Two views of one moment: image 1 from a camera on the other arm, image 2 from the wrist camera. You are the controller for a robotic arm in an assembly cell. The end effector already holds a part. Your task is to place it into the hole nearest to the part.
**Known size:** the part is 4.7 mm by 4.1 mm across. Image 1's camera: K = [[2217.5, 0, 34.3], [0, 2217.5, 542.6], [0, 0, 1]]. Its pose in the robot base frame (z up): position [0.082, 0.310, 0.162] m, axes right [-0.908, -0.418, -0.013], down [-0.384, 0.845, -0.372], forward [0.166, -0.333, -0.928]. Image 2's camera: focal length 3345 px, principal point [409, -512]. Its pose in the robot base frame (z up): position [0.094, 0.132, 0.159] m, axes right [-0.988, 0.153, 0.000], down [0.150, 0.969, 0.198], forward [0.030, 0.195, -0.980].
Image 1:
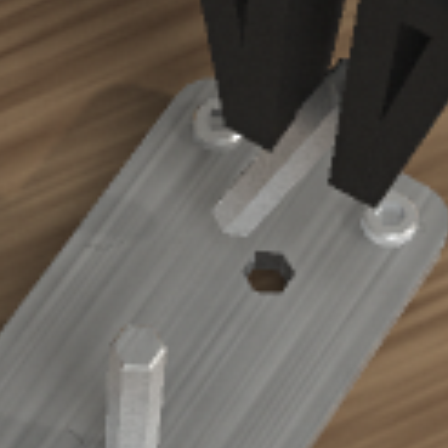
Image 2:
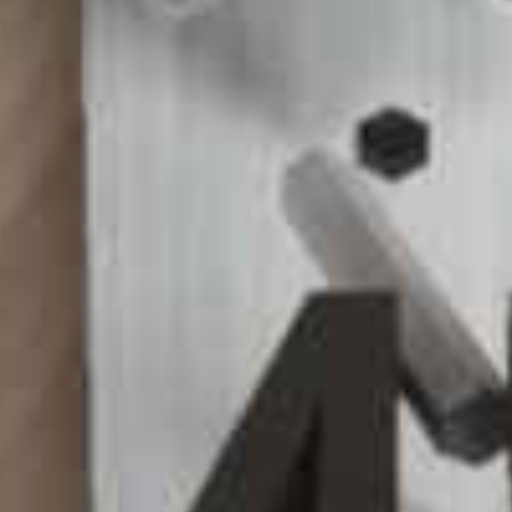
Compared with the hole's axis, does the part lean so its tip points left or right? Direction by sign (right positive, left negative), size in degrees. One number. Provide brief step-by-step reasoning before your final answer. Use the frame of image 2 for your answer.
Tip at [313, 183]
30 mm back along its center line: [475, 422]
If it were straight, that would be at [296, 433]
The difference has a component of 178.4 px right
At about 20.73 px/mm, that's 178.4 / 20.73 = 8.6 mm
Its tail end leans asin(8.6 / 30) = 17° that way, so its tip points left
Answer: -17
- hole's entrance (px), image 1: [268, 272]
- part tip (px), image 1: [235, 215]
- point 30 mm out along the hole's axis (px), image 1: [299, 97]
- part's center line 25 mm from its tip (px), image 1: [329, 109]
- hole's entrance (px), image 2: [392, 144]
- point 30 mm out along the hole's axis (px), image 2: [388, 379]
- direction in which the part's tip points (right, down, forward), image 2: [-0.29, -0.19, 0.94]
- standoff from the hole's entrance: 6.2 mm
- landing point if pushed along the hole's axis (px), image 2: [316, 140]
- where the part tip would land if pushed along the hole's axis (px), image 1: [230, 248]
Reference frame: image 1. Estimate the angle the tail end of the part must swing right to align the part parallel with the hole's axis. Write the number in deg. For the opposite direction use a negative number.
-15
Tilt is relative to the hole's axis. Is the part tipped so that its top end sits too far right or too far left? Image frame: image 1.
right
